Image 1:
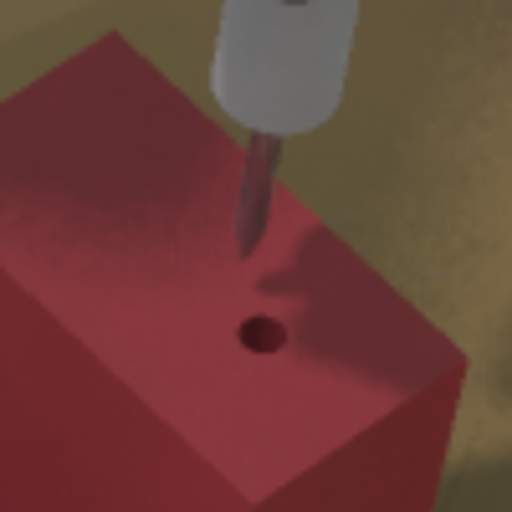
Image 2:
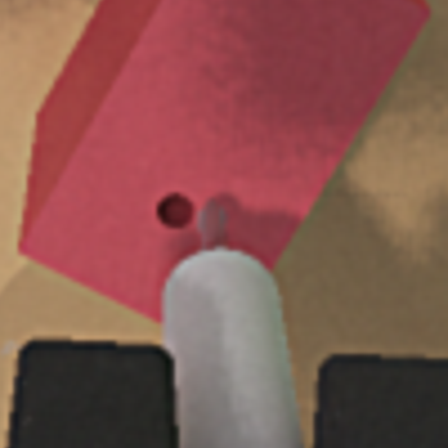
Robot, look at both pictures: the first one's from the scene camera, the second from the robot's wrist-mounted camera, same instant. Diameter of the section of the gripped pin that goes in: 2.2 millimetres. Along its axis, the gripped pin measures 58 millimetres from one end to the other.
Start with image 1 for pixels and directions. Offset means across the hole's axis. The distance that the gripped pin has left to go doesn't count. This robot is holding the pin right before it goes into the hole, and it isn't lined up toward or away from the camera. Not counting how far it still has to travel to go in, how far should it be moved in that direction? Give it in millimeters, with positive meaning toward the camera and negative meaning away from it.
+3.4 mm
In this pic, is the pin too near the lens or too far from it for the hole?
Too far
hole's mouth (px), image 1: (262, 334)
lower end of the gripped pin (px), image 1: (244, 259)
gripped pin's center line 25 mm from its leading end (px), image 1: (288, 21)
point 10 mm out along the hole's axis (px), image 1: (280, 243)
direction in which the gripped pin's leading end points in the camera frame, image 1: [-0.07, 0.47, 0.88]
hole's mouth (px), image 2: (175, 211)
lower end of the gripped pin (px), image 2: (210, 199)
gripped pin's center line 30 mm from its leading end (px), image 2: (228, 379)
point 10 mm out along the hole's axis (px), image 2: (178, 262)
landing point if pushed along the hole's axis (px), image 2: (209, 182)
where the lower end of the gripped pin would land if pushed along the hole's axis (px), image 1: (237, 291)
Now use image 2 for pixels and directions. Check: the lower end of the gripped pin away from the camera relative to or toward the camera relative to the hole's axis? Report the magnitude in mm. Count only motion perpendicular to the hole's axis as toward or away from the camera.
toward, 2.6 mm
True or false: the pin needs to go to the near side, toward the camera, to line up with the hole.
False
